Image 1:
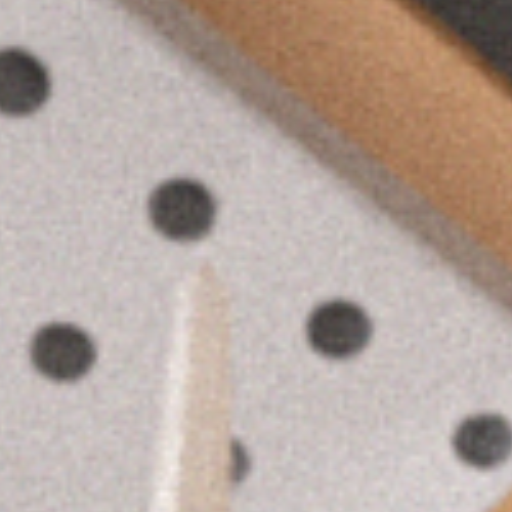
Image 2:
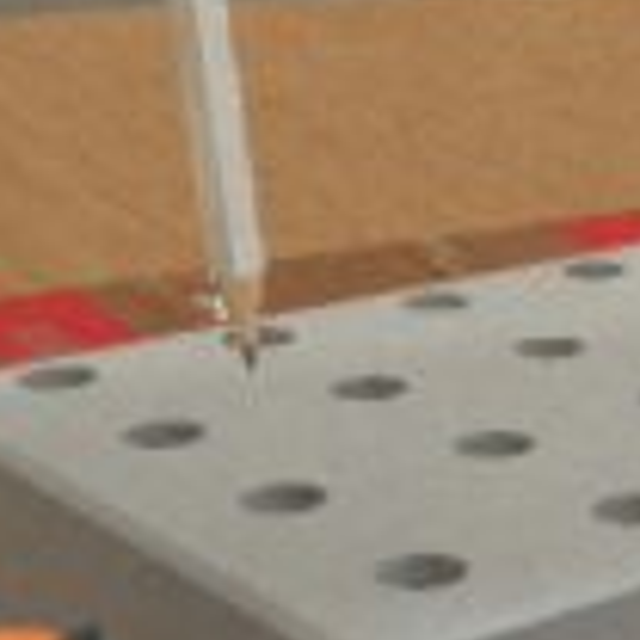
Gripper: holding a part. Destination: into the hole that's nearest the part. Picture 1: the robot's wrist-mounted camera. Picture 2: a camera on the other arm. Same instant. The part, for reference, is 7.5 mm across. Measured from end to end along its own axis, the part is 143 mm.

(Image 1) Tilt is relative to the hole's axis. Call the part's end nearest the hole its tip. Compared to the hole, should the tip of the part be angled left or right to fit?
Right.
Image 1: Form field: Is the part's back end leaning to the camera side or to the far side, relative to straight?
The back end leans 6° to the camera side.
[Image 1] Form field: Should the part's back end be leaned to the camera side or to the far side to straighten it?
The back end should be leaned 6° to the far side.
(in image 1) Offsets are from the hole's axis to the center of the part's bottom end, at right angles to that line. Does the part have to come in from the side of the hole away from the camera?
Yes
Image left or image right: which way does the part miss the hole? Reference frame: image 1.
Image right
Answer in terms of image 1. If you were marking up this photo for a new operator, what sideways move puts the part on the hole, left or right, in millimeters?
Left, 6 mm
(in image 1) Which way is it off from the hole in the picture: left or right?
Right
